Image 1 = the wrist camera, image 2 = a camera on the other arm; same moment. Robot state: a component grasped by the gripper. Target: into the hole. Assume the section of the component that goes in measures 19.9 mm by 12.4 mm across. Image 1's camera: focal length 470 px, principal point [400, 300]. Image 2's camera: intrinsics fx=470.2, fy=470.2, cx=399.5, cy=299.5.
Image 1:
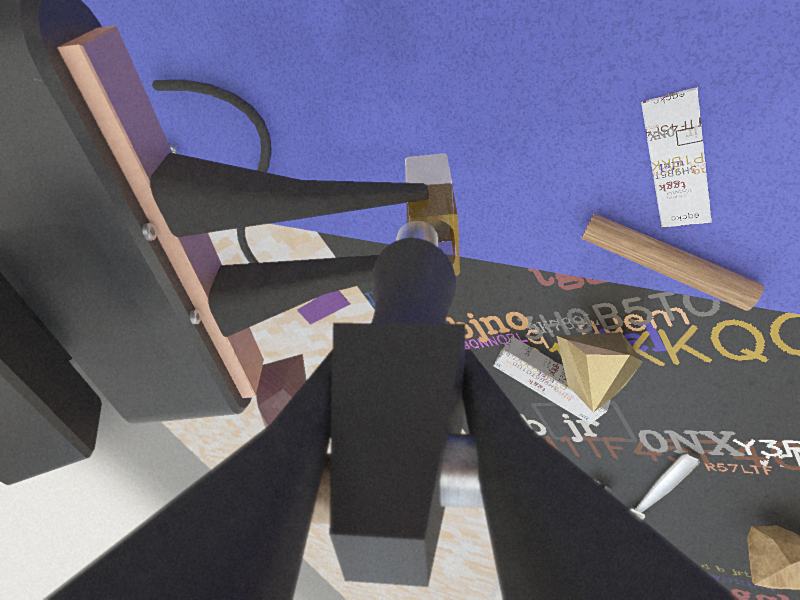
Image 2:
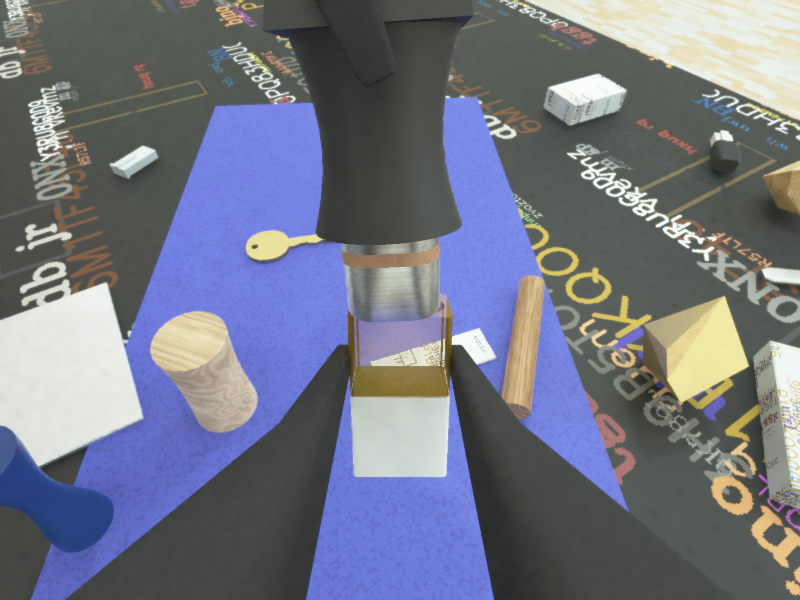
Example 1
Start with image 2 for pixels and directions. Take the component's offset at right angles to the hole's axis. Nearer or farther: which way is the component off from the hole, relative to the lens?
Nearer
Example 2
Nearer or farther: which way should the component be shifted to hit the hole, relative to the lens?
Farther
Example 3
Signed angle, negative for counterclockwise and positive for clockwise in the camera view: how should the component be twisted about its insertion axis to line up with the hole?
-2°
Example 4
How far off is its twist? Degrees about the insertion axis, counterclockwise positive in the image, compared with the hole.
-2
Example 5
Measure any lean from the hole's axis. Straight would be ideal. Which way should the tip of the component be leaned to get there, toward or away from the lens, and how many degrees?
Toward the lens, 5°
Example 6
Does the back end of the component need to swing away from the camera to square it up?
Yes
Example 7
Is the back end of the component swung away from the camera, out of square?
No
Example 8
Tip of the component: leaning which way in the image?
Right
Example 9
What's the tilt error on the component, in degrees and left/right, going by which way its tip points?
4° right
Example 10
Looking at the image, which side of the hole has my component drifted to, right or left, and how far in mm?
Left, 1.2 mm
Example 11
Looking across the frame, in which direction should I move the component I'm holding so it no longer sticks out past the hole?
To the right.
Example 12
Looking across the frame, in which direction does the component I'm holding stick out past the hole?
To the left.
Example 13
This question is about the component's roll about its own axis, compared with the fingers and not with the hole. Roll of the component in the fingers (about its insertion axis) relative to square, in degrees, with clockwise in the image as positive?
-5°
